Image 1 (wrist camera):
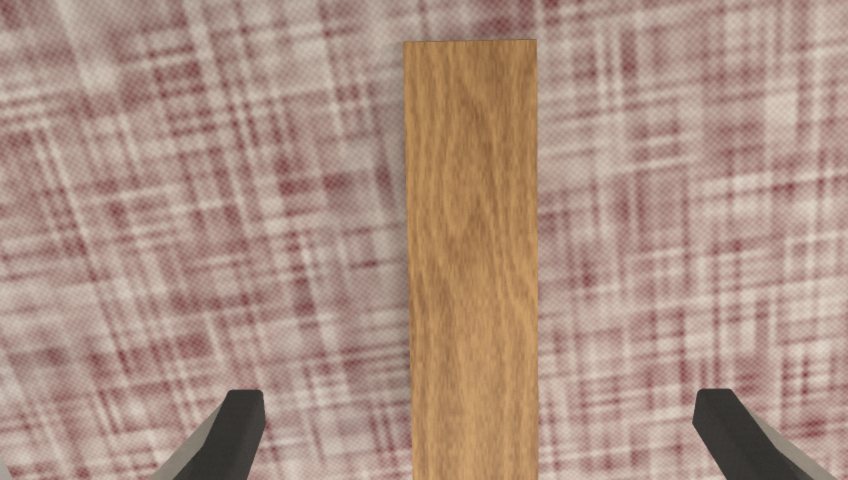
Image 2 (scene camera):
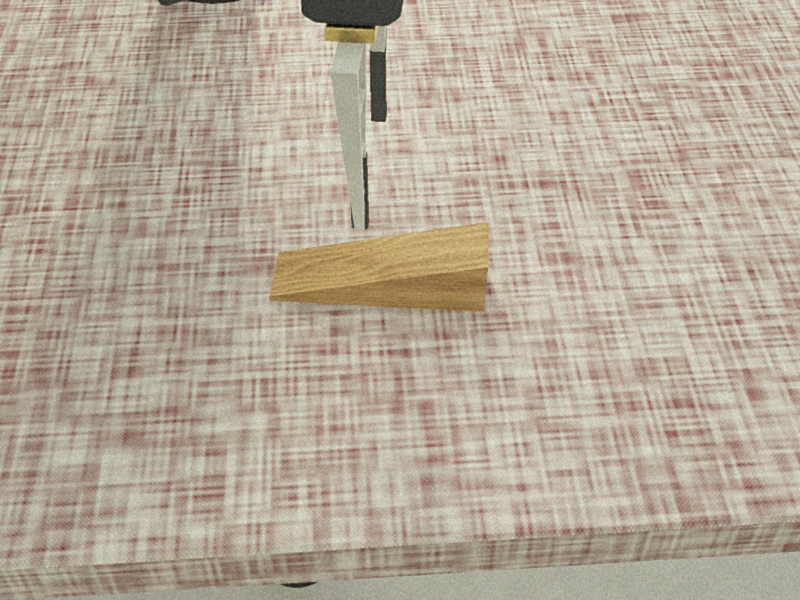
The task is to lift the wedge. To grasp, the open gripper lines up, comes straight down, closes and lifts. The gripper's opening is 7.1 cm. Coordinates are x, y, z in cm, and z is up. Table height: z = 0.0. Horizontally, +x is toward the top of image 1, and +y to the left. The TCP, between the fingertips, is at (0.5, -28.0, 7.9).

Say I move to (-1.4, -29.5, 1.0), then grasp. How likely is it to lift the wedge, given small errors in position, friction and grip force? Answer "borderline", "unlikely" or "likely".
likely
